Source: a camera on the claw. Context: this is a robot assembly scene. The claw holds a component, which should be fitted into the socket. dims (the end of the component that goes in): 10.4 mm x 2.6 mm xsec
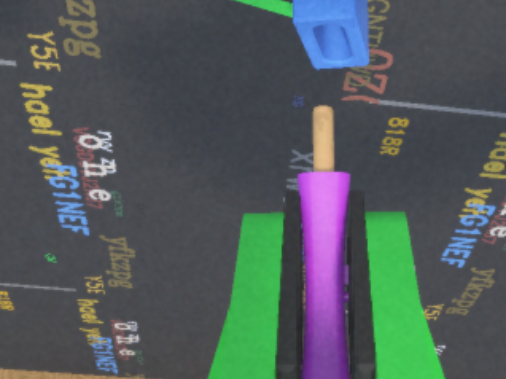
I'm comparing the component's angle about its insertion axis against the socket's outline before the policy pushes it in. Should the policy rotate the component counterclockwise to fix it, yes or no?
Yes.
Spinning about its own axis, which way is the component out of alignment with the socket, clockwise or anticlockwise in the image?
It's out clockwise.
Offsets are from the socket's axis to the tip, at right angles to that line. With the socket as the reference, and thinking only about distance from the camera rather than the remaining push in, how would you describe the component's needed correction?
Closer to the camera
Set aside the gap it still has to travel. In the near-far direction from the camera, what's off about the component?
It's too far from the camera.
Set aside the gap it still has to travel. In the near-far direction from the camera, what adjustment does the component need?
Move it nearer the camera.
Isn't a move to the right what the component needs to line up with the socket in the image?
Yes
